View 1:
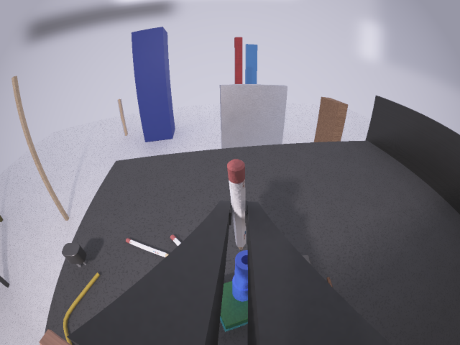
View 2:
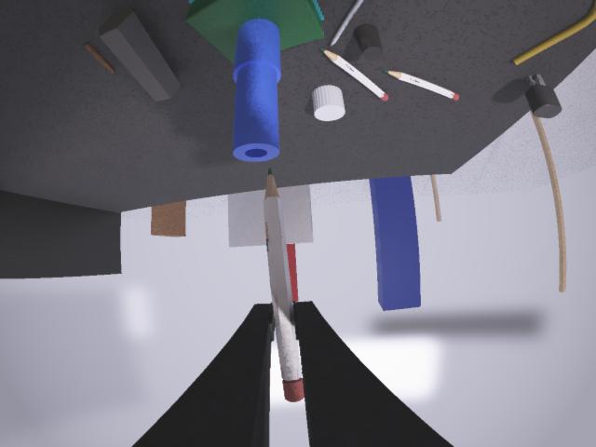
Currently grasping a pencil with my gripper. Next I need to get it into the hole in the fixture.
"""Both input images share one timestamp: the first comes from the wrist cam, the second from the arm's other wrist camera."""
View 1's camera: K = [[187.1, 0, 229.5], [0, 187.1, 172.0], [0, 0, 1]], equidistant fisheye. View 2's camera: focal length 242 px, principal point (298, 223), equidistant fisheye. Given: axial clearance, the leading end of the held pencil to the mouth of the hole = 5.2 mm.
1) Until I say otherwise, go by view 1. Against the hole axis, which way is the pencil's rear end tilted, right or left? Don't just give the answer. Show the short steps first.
Leading end at (241, 250)
50 mm back along its center line: (239, 220)
If it were straight, that would be at (243, 208)
The difference has a component of 3.0 px left
At about 1.57 px/mm, that's 3.0 / 1.57 = 1.9 mm
Its rear end leans asin(1.9 / 50) = 2° that way, so its leading end points right
Final answer: left

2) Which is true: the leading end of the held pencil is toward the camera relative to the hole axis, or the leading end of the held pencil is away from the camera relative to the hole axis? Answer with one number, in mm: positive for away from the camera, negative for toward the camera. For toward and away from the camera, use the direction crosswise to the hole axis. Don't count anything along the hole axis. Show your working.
View 1: leading end at (241, 250), hole at (246, 259)
View 2: leading end at (269, 168), hole at (256, 153)
Let g be the gap along the axis, d the offset away from view 1's camera, and s the offset to the right in view 1
s ≈ -5.7 mm
In view 1 it looks 7.2 mm out along the axis: 0.52 g + 0.86 d + 0.03 s = 7.2
In view 2 it looks 6.8 mm out along the axis: 0.92 g + 0.4 d + 0.02 s = 6.8
Solving: g = 5.1 mm, d = 5.5 mm
Final answer: +5.5

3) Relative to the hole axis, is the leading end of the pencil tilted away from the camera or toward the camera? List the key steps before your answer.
If it were straight, the pencil would be seen about 34° from end-on
It's seen about 22° from end-on
Its rear end leans 34 - 22 = 12° toward the camera, so its leading end points away from the camera
Final answer: away

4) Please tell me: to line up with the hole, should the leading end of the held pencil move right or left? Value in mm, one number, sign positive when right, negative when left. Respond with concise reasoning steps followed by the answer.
Leading end at (241, 250), hole at (246, 259)
Gap along the axis ≈ 5.2 mm
Pushed straight in, it lands at (240, 253)
Its miss has a component of 6.7 px left
Scale that way ≈ 1.17 px/mm
Offset = 6.7 / 1.17 = 5.7 mm
Final answer: +5.7

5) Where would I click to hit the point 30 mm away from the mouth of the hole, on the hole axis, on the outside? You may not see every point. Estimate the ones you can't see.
(249, 238)

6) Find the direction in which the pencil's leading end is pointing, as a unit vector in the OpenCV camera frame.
[0.07, 0.72, 0.69]

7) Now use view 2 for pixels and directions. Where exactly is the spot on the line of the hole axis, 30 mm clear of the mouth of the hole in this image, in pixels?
(257, 223)

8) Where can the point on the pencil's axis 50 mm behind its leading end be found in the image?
(280, 283)

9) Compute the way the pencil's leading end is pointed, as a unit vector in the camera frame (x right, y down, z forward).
[-0.12, -0.95, 0.30]

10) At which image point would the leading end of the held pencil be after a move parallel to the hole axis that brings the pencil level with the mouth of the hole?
(269, 157)

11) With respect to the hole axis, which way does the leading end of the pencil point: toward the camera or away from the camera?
away

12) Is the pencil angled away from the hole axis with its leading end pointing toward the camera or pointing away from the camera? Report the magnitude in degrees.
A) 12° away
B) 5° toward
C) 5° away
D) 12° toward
A

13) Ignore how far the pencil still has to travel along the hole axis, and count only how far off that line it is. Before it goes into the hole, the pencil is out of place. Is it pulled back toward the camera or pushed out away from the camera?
Pushed out

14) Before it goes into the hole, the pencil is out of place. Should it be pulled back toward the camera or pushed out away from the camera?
Pulled back
